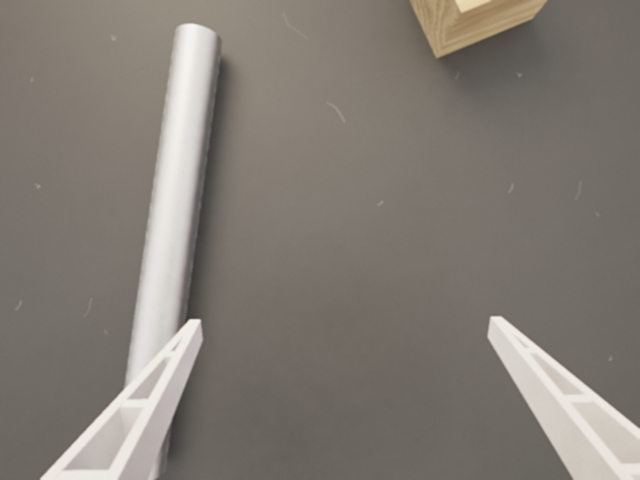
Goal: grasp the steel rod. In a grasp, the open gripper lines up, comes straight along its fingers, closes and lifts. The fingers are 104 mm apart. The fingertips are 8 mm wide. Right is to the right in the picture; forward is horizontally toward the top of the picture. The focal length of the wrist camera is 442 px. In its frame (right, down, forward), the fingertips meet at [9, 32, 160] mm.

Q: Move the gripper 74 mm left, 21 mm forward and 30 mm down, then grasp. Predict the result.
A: It's held firmly, and lifts cleanly.
